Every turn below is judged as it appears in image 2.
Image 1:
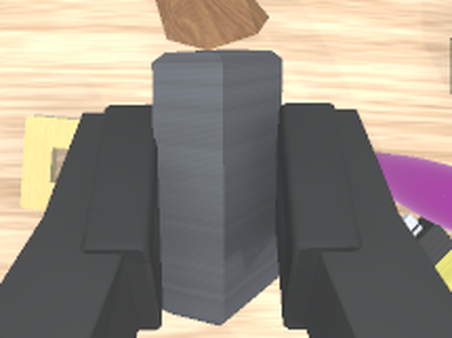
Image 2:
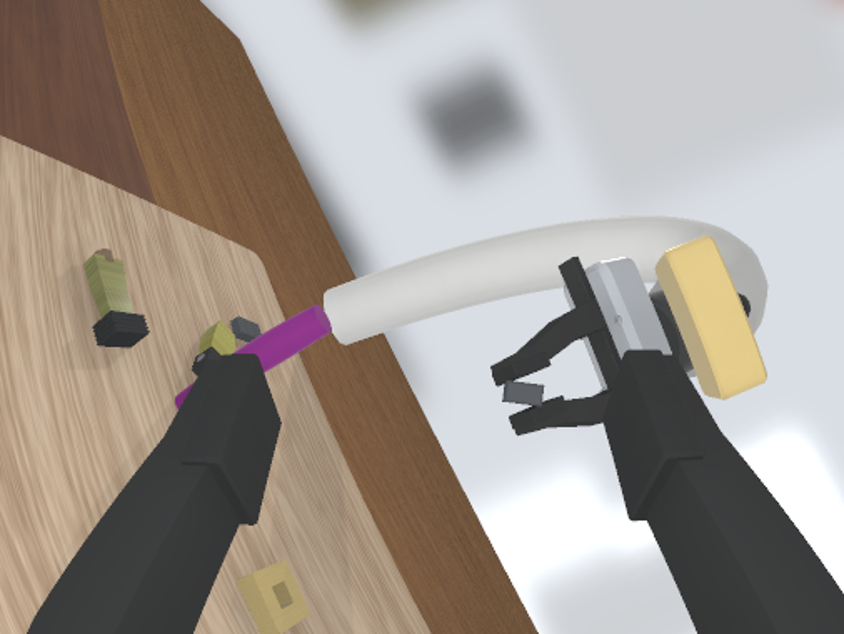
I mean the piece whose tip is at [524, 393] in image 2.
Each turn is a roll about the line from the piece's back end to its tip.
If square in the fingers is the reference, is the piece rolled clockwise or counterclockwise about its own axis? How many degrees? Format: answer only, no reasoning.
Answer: 29° clockwise
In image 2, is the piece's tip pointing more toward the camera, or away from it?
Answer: toward
